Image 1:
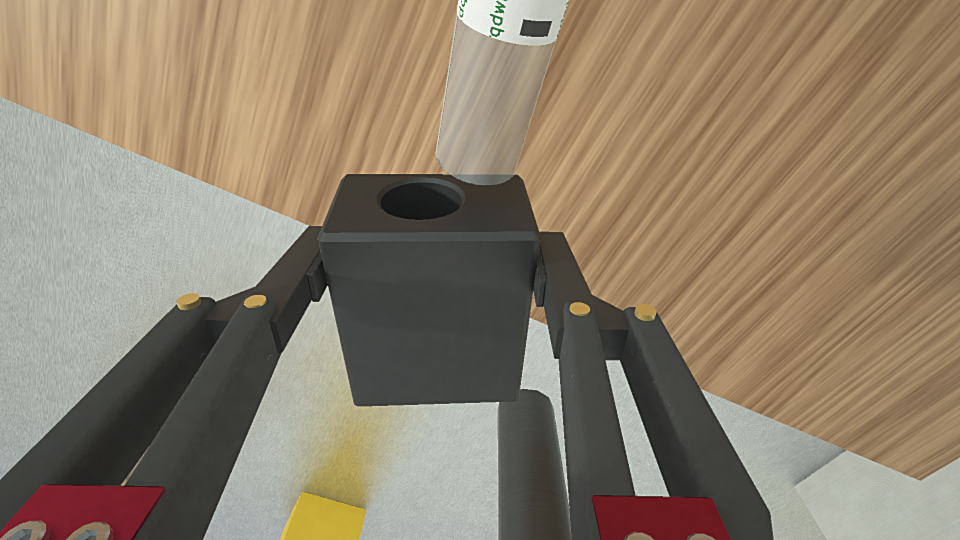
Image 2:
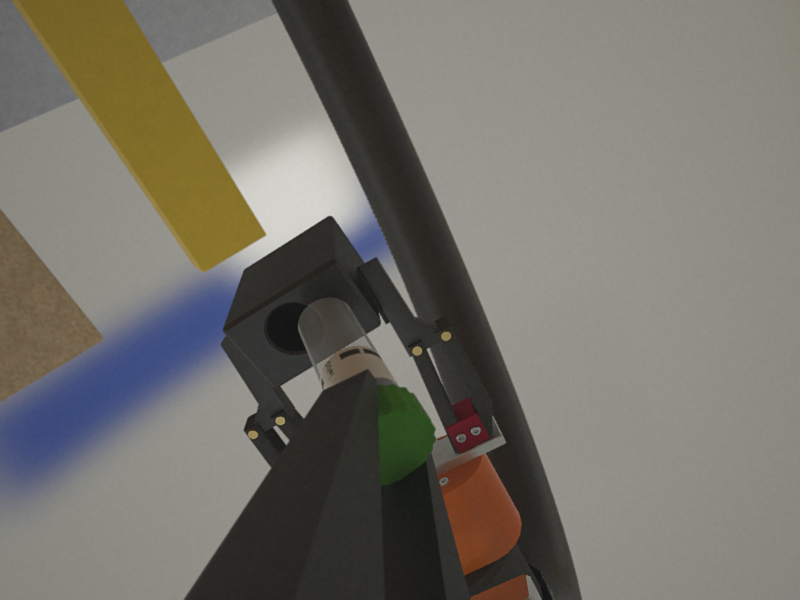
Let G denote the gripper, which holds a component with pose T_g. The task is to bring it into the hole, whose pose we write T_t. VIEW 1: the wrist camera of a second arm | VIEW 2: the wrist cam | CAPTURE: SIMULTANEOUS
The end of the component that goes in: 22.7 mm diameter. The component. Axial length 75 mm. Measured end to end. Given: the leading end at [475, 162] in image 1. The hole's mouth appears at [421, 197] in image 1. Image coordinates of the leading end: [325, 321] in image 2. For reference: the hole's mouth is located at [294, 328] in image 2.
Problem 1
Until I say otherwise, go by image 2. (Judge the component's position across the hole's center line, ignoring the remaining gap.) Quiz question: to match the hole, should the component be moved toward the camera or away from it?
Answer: Away from it
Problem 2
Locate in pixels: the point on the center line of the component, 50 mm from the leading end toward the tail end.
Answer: [364, 397]
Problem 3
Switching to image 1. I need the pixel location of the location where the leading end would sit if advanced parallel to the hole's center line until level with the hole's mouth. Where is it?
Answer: [474, 196]
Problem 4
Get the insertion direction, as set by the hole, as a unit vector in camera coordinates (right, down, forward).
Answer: [-0.03, 0.80, 0.60]
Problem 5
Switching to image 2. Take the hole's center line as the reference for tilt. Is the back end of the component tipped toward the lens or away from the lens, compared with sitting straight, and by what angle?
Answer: Away from the lens, 3°
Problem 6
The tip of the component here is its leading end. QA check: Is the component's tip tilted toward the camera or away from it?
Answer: The tip is tilted 3° toward the camera.
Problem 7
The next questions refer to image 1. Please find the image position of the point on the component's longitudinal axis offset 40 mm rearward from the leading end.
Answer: [511, 6]
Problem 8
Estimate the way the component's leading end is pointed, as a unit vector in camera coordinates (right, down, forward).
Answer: [-0.20, 0.66, 0.72]
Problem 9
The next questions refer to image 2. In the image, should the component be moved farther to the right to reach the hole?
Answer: No
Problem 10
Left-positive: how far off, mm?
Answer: -12.4 mm
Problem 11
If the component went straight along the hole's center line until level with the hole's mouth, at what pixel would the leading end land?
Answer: [325, 310]
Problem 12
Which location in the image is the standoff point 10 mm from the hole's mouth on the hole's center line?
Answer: [293, 340]
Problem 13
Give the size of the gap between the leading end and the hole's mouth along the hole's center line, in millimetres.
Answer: 10.7 mm
